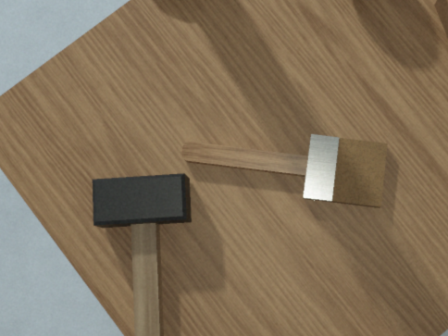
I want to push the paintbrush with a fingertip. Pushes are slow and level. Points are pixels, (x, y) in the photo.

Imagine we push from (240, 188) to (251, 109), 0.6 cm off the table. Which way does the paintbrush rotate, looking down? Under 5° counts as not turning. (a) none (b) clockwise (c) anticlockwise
b
